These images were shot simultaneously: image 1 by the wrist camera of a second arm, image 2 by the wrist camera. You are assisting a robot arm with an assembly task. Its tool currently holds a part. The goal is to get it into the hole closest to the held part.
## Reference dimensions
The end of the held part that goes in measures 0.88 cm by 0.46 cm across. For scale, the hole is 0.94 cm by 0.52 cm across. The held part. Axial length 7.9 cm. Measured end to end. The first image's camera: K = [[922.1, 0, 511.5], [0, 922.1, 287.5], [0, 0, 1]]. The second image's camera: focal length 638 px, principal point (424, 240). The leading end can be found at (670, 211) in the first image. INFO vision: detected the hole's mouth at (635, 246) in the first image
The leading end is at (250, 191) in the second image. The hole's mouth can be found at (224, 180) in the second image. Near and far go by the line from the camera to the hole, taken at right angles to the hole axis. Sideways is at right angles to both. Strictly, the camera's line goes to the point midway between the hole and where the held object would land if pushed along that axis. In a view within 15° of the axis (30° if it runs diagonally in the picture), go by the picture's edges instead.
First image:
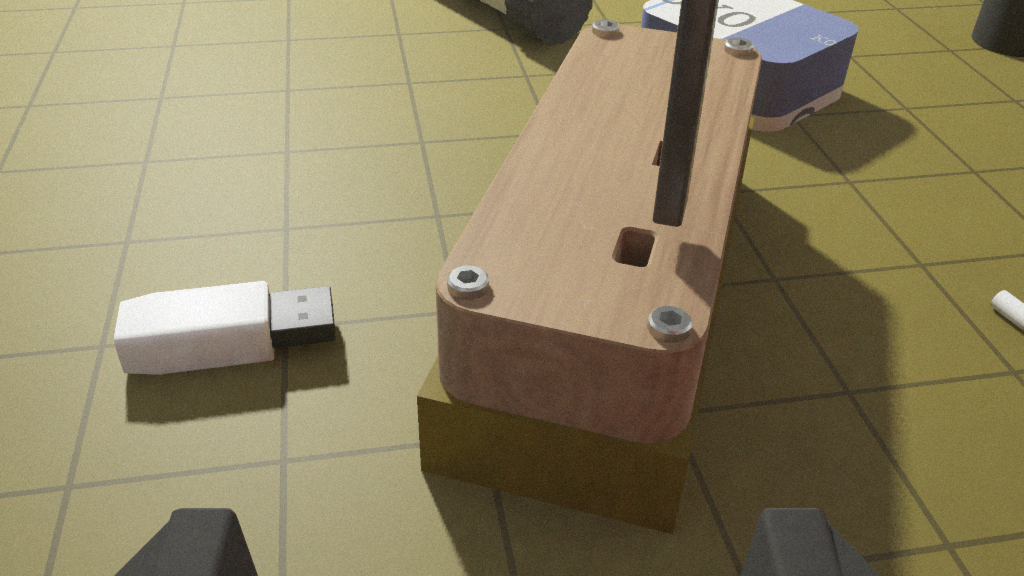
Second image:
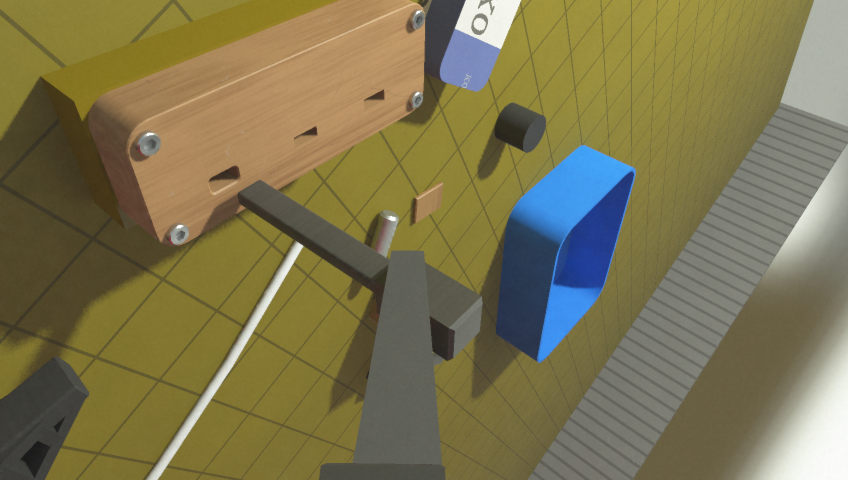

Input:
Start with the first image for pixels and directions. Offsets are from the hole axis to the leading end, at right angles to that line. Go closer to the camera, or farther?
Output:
Closer.

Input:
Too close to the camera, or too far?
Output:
Too far.

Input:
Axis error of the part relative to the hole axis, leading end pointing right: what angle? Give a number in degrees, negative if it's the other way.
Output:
1

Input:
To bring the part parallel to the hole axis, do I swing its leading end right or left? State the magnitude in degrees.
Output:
1° left

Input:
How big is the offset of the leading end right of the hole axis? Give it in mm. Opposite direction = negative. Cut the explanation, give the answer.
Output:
5

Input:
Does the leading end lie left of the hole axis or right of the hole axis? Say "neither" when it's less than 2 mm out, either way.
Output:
Right
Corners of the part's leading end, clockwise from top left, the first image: (659, 195), (688, 199), (680, 228), (651, 223)
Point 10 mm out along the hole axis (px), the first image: (642, 193)
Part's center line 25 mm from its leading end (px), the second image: (308, 229)
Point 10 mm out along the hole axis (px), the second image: (246, 195)
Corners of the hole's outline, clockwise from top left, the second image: (208, 180), (236, 165), (239, 180), (212, 194)
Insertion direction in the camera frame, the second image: [-0.75, -0.47, 0.47]
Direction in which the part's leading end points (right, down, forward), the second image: [-0.76, -0.44, 0.47]
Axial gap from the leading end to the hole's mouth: 5 mm
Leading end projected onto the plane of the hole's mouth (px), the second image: (240, 184)
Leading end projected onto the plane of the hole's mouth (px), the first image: (666, 235)

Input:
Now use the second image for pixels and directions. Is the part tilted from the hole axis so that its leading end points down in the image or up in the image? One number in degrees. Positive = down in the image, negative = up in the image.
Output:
2

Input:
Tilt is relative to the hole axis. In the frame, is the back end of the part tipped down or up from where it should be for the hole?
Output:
up
